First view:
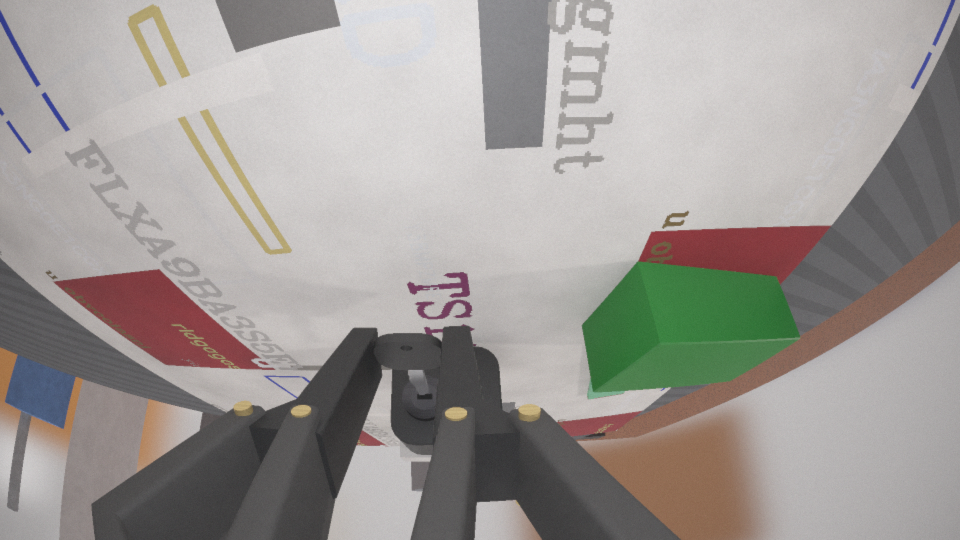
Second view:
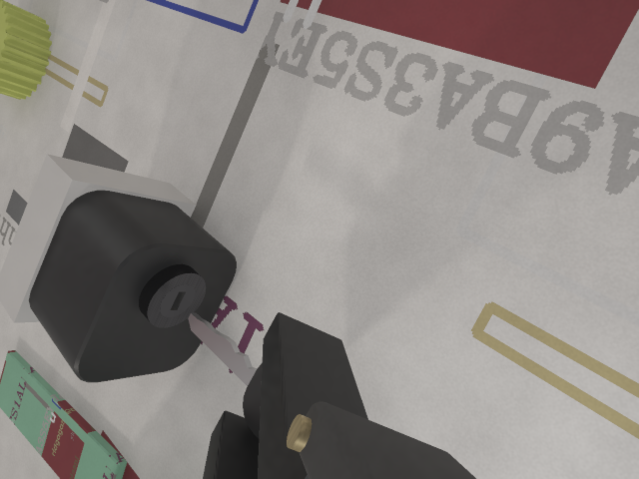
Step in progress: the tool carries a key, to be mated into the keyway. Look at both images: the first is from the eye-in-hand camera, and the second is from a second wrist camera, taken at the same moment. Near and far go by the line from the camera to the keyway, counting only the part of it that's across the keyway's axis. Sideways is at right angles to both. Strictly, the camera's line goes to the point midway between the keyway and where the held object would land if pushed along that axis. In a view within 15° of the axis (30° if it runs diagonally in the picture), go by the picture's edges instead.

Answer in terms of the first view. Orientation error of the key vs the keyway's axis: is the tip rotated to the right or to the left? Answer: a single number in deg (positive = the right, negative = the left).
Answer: -1

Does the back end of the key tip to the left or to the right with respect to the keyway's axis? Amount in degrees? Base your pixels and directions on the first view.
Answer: right, 1°

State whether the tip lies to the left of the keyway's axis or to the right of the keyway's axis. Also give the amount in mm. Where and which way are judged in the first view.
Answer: 0 mm

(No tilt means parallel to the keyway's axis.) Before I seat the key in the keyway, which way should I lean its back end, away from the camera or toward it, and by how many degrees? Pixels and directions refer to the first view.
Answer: Toward the camera, by 3 degrees.

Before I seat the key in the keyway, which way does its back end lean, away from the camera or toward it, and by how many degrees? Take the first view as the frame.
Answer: Away from the camera, by 3 degrees.
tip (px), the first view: (421, 392)
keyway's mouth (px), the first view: (424, 396)
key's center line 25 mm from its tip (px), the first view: (414, 370)
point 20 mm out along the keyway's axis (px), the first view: (419, 383)
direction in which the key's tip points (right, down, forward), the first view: [-0.02, 0.60, 0.80]
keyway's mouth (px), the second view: (177, 300)
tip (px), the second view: (192, 315)
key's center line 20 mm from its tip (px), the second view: (234, 356)
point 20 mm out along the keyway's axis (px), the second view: (215, 339)
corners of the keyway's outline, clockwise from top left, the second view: (178, 291), (185, 291), (176, 310), (169, 310)
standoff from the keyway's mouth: 8 mm
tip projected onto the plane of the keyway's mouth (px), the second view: (177, 300)
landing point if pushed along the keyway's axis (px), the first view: (423, 397)
